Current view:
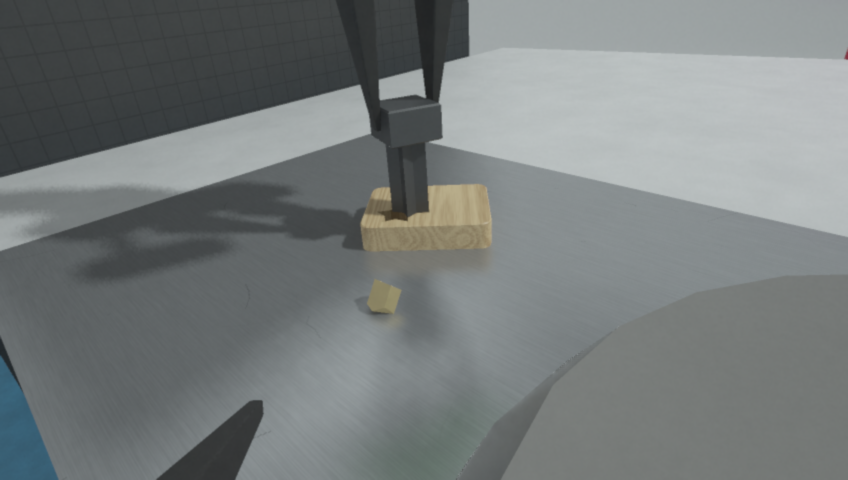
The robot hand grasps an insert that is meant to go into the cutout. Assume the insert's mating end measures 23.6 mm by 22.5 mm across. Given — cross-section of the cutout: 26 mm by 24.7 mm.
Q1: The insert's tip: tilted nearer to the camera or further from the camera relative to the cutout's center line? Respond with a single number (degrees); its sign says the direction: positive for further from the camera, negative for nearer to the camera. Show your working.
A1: If it were straight, the insert would be seen about 66° from end-on
It's seen about 66° from end-on
Its upper end leans 66 - 66 = 0°
=> 0
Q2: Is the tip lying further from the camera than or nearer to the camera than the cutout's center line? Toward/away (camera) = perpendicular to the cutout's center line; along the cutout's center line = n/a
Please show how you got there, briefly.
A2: Tip at (411, 209), cutout at (396, 214)
Gap along the axis ≈ 0.2 mm
Pushed straight in, it lands at (411, 209)
Its miss has a component of 3.2 px further from the camera
Scale that way ≈ 0.67 px/mm
Offset = 3.2 / 0.67 = 4.8 mm
=> further
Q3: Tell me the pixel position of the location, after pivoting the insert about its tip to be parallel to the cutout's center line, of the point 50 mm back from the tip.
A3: (405, 130)
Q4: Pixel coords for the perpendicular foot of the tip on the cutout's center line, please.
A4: (396, 213)
